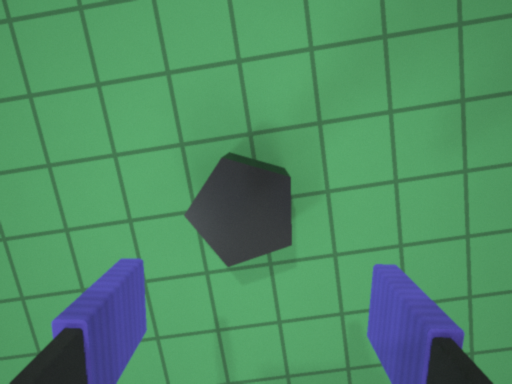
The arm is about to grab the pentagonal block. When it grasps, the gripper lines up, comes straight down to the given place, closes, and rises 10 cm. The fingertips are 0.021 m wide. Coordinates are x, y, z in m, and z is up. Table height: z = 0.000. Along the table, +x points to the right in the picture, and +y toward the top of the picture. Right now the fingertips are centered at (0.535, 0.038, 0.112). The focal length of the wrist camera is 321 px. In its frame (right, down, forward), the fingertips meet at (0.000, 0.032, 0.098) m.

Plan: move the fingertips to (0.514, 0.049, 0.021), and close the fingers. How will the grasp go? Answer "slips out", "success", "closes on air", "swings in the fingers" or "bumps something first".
bumps something first

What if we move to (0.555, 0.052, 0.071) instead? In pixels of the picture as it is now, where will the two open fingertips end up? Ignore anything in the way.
(226, 217) and (387, 221)

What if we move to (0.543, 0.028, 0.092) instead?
(187, 296) and (371, 300)

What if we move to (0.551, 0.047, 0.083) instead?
(212, 239) and (388, 243)
